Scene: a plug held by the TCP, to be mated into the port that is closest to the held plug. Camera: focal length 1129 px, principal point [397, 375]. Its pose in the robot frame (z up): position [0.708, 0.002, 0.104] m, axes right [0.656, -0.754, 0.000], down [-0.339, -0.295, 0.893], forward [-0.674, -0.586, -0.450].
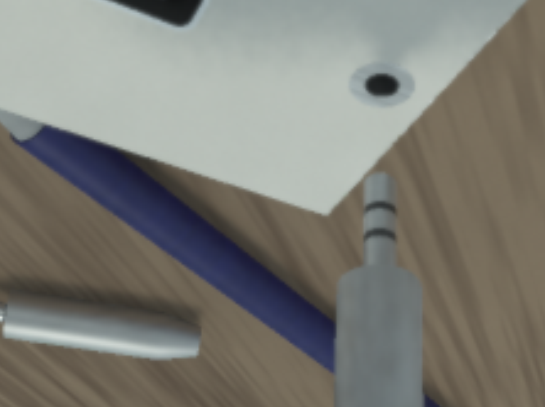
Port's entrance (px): [381, 85]

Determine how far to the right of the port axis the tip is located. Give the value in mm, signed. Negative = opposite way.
0
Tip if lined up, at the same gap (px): [381, 179]
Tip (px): [380, 179]

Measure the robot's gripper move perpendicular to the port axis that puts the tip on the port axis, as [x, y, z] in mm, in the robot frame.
[0.0, -0.1, 0.0]

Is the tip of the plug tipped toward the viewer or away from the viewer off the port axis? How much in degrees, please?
Away, 0.2°

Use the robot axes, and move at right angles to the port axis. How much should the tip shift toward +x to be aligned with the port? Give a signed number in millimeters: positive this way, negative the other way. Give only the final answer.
0
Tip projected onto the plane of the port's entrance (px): [381, 84]
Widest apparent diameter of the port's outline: 35 px
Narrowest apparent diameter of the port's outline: 24 px
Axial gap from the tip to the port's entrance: 13 mm
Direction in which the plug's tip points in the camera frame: [0.00, -0.89, 0.45]
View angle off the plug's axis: 53.2°
